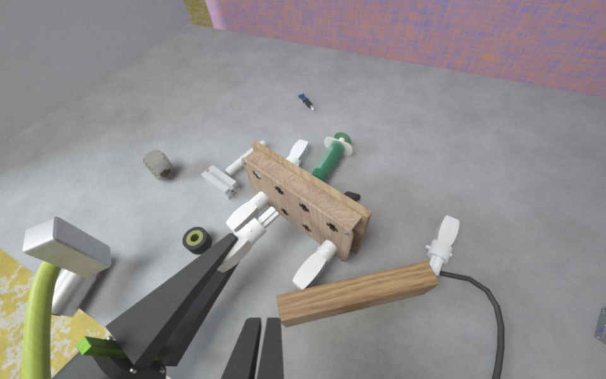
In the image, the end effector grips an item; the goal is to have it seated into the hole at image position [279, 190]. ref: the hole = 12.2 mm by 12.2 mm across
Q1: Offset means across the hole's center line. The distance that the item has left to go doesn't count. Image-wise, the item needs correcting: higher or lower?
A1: Higher
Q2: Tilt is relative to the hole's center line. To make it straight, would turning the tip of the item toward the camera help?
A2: No
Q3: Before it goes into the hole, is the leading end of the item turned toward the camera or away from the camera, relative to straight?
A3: toward
